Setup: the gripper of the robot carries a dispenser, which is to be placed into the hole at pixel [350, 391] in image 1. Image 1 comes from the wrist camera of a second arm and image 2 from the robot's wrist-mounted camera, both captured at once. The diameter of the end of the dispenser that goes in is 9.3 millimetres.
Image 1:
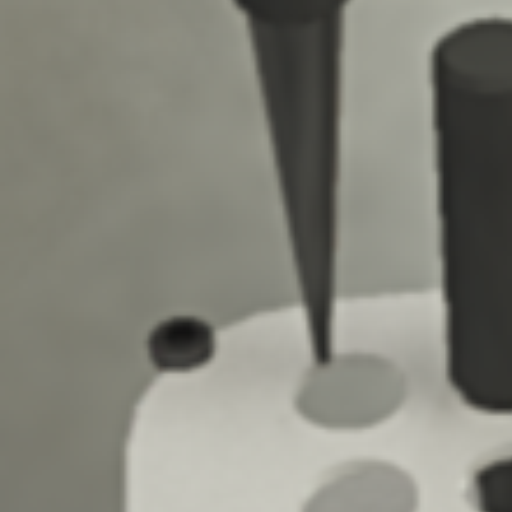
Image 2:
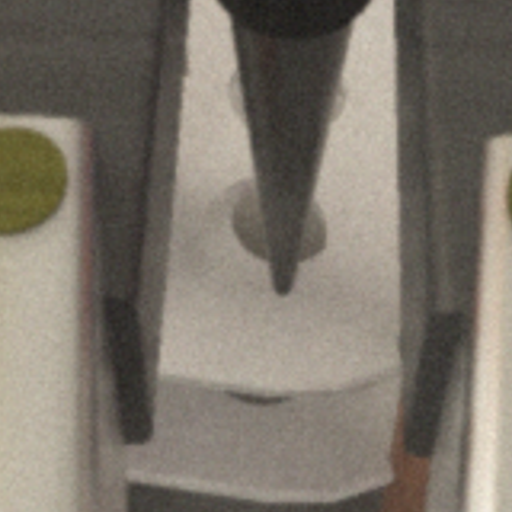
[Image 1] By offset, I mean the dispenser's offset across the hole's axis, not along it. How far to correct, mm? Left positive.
-2.4 mm
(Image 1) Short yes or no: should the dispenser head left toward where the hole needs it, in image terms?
No
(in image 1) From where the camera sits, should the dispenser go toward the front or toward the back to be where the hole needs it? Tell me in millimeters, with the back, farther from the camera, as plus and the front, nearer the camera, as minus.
-4.9 mm
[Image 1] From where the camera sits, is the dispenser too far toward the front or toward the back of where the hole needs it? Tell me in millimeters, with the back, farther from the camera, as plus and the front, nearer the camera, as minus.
+4.9 mm
